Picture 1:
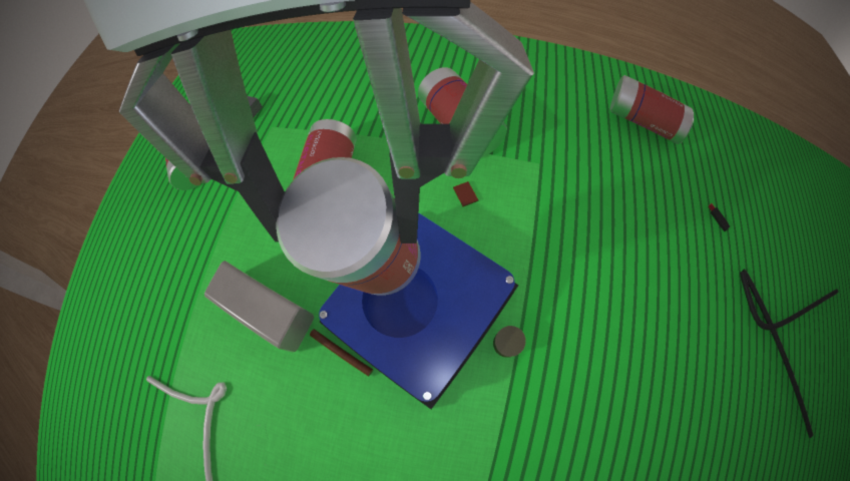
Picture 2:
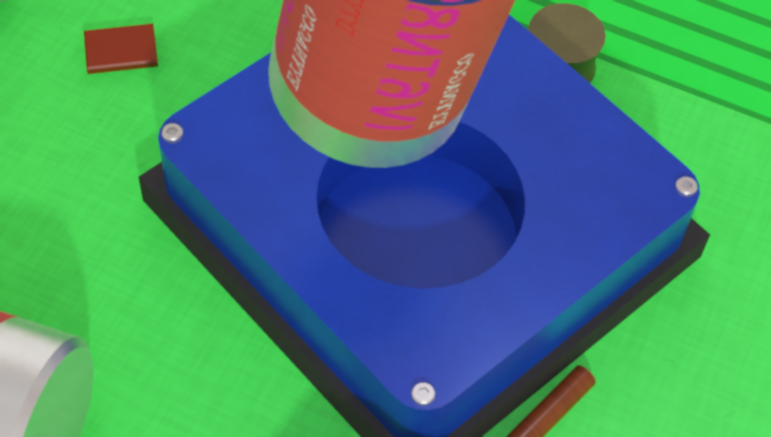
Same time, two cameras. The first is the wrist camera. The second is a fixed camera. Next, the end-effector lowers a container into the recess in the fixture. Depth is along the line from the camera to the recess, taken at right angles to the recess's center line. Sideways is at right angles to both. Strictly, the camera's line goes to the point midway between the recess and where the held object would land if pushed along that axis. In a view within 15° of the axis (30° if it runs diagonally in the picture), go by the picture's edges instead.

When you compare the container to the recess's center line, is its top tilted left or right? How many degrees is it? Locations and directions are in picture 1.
7 deg left
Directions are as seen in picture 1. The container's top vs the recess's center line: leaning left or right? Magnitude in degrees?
7 deg left
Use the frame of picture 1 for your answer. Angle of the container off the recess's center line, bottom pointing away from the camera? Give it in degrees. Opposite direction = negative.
8
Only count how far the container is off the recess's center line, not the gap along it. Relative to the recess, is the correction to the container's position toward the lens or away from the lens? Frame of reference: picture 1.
Toward the lens
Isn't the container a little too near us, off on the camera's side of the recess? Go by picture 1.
No
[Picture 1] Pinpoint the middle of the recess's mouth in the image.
(399, 299)
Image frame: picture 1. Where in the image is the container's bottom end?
(382, 256)
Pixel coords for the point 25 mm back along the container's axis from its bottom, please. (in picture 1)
(372, 248)
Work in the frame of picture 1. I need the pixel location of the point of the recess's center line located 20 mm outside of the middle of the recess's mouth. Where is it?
(395, 292)
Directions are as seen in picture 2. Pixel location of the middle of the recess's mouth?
(421, 197)
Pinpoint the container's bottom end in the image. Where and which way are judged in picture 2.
(366, 85)
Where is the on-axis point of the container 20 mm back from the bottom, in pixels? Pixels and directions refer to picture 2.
(383, 35)
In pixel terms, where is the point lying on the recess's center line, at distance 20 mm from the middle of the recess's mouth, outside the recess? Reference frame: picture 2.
(425, 153)
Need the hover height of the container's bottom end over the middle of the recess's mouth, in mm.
48.7
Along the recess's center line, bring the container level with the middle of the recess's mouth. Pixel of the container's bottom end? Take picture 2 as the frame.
(361, 200)
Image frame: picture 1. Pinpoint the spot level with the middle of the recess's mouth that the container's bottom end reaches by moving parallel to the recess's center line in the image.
(393, 279)
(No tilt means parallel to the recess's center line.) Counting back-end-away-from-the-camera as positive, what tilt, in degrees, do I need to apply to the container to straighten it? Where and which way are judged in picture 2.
4 degrees
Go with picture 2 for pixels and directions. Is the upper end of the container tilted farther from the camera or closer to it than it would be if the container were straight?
closer
